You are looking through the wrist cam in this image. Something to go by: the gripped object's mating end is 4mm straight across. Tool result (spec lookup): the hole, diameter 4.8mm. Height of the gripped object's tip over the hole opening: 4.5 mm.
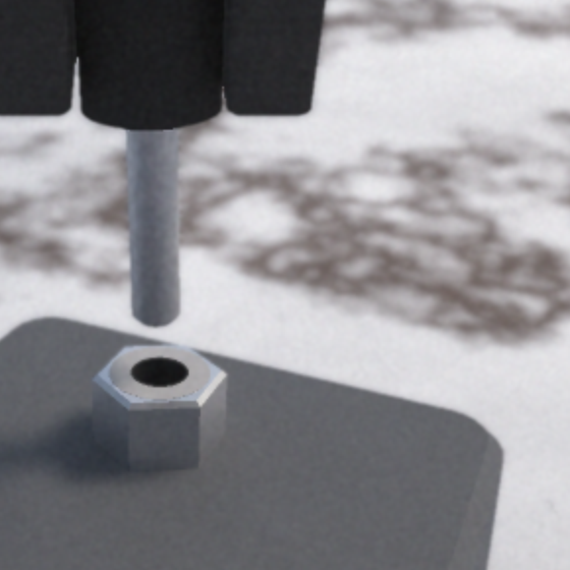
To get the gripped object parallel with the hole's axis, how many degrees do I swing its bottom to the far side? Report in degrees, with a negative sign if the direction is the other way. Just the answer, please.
-2
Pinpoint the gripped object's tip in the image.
(156, 319)
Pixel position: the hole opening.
(159, 372)
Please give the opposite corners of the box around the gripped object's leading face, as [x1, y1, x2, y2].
[139, 310, 173, 327]
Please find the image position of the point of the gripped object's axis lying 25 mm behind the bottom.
(149, 13)
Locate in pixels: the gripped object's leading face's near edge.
(156, 327)
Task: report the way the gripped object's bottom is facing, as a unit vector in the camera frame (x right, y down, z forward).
[0.02, 0.91, 0.41]
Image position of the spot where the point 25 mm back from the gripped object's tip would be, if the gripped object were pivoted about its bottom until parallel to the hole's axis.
(157, 10)
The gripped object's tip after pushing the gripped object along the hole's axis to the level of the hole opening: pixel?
(156, 367)
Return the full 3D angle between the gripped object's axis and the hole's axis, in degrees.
2°
